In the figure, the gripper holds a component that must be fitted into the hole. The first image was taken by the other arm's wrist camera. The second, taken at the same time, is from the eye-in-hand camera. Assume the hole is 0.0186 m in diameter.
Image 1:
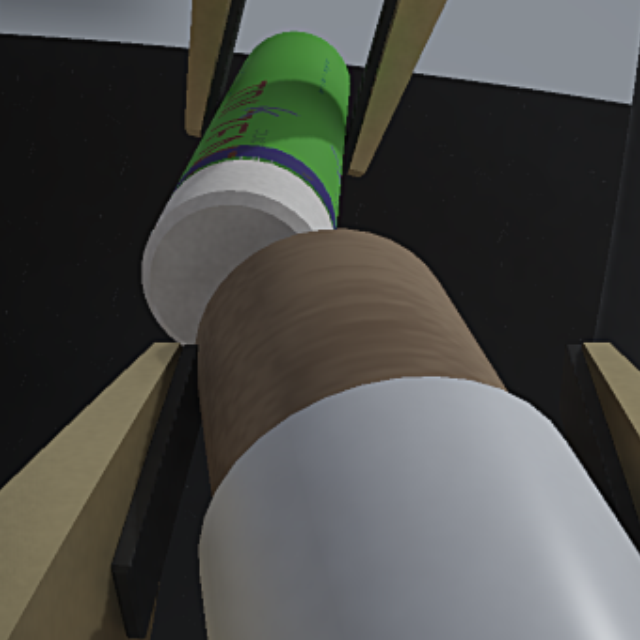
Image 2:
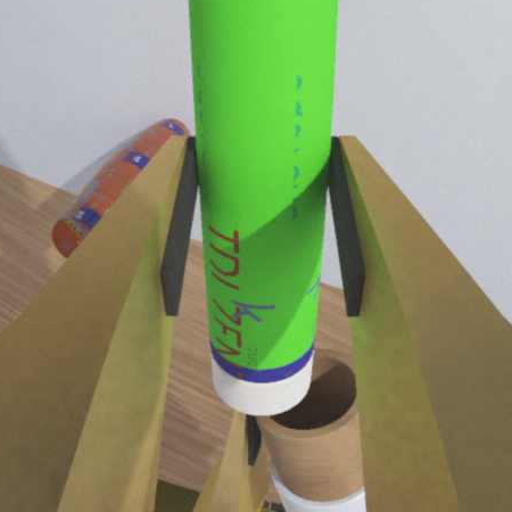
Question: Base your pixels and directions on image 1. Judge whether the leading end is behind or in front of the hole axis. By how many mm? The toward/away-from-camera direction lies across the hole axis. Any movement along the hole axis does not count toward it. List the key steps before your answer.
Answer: Image 1: leading end at (234, 285), hole at (325, 348)
Image 2: leading end at (261, 379), hole at (309, 391)
Let g be the gap along the axis, d the offset away from image 1's camera, and s the offset to the right in image 1
s ≈ -6.3 mm
In image 1 it looks 8.2 mm out along the axis: 0.52 g - 0.85 d - 0.06 s = 8.2
In image 2 it looks 4.4 mm out along the axis: 0.62 g + 0.63 d - 0.46 s = 4.4
Solving: g = 7.3 mm, d = -4.8 mm
Final answer: in front, 4.8 mm
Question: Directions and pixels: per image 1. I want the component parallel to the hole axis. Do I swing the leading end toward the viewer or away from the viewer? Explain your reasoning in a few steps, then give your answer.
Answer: Leading end at (234, 285)
50 mm back along its center line: (280, 129)
If it were straight, that would be at (202, 127)
The difference has a component of 20.9 px away from the viewer
At about 6.88 px/mm, that's 20.9 / 6.88 = 3.0 mm
Its rear end leans asin(3.0 / 50) = 3° that way, so its leading end points toward the viewer
Final answer: away
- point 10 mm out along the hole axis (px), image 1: (307, 297)
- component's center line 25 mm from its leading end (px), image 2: (262, 284)
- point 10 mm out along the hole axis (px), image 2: (300, 358)
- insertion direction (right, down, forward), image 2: [0.23, 0.89, 0.39]
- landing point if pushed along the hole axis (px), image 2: (269, 401)
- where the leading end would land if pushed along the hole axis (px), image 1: (241, 322)
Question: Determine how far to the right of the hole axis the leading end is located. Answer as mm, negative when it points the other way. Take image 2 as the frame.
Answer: -7.9
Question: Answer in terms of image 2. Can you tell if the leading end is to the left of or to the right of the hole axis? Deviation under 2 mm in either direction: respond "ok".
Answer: left
